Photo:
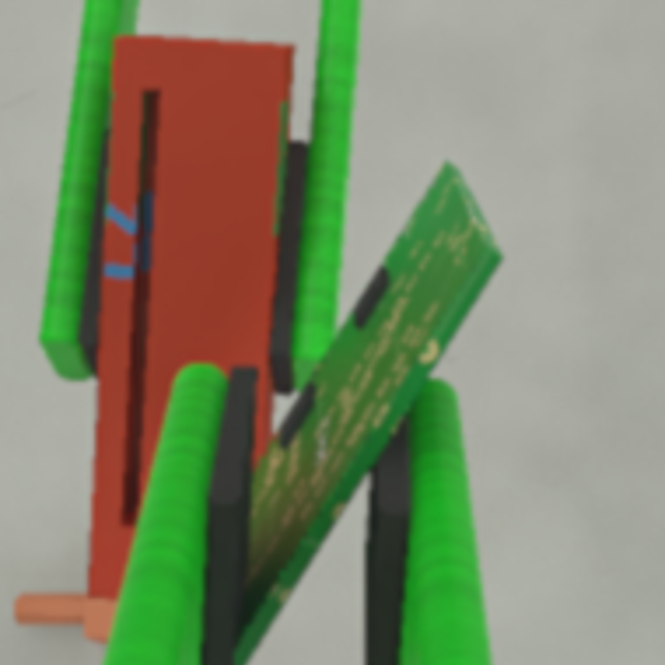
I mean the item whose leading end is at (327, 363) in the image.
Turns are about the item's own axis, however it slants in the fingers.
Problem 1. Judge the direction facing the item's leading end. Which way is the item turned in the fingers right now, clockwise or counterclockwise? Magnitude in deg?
Counterclockwise, 28°
